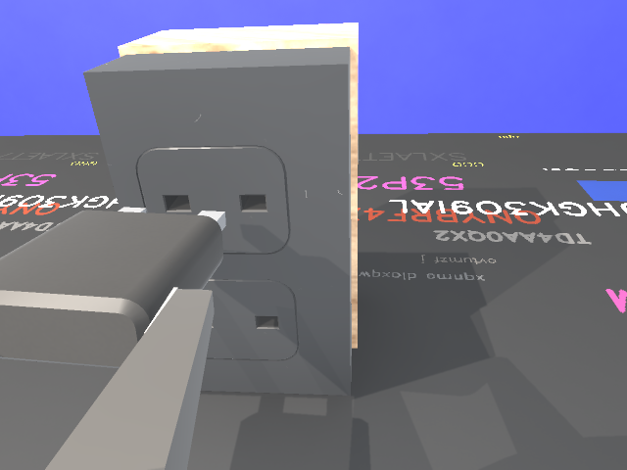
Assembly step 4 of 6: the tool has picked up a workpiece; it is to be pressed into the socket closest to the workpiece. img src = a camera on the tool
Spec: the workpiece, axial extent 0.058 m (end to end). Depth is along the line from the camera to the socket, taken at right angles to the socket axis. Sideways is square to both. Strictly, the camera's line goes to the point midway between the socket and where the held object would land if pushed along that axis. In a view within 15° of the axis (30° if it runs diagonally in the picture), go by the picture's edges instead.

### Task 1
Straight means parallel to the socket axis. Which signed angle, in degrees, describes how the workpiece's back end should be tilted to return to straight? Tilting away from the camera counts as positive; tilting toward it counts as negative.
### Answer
+5°
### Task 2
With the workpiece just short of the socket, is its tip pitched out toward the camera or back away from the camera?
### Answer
Back away from the camera
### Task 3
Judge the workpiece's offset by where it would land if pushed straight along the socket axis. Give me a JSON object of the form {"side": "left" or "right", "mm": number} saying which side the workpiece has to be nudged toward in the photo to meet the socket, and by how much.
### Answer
{"side": "right", "mm": 7.1}
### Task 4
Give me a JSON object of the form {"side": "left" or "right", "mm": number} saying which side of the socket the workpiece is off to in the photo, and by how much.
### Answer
{"side": "left", "mm": 7.1}
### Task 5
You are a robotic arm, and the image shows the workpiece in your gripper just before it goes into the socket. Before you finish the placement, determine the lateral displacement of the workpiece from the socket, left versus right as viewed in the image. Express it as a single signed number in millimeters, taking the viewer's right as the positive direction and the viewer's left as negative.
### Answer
-7.1 mm
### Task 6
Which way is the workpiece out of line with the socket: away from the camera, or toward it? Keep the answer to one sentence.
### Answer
It is out of line away from the camera.
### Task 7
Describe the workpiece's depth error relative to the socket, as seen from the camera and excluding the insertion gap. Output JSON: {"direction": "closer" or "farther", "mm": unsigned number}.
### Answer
{"direction": "farther", "mm": 5.9}
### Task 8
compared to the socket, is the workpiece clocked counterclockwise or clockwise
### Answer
clockwise
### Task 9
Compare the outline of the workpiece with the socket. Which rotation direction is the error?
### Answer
Clockwise
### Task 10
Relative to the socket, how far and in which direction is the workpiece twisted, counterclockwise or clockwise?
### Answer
It's twisted 2° clockwise.
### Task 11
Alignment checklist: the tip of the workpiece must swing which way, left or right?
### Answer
left
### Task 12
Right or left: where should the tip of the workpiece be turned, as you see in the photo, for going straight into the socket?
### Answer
left
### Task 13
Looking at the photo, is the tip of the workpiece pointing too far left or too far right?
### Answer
It's pointing too far right.
